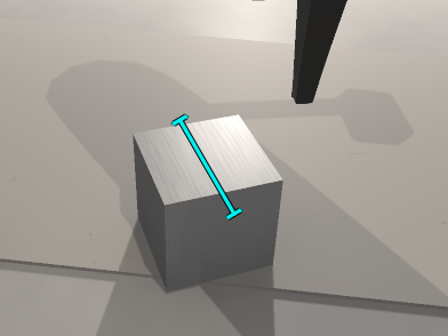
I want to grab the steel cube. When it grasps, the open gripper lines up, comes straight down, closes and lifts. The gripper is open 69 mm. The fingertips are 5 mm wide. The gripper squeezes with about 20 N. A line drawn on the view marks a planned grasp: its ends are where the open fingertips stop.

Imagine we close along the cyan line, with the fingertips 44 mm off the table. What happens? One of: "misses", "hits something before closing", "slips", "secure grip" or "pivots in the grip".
secure grip
